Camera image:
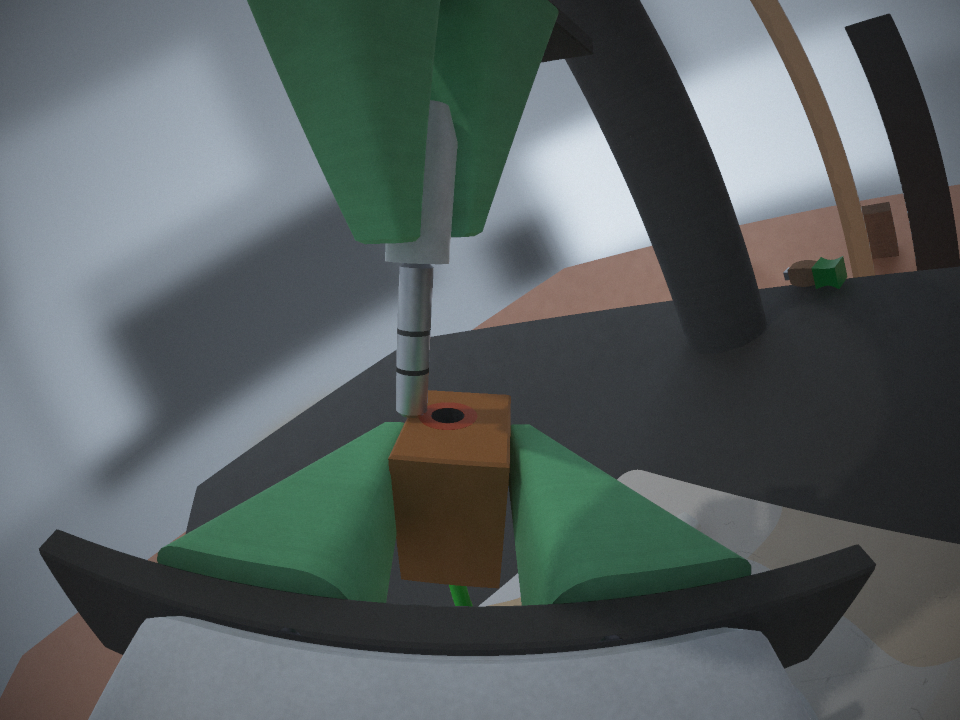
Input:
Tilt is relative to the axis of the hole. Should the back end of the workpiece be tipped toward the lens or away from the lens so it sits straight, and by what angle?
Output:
Toward the lens, 5°
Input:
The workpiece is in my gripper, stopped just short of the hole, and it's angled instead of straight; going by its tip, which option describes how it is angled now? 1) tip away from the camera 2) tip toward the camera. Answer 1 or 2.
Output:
2
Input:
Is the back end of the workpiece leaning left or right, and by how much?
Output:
Right, 3°
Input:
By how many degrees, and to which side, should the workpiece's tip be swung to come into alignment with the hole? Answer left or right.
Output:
3 degrees, right
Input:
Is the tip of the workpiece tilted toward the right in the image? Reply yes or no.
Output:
no
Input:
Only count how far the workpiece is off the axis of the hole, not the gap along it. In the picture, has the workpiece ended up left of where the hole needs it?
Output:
Yes
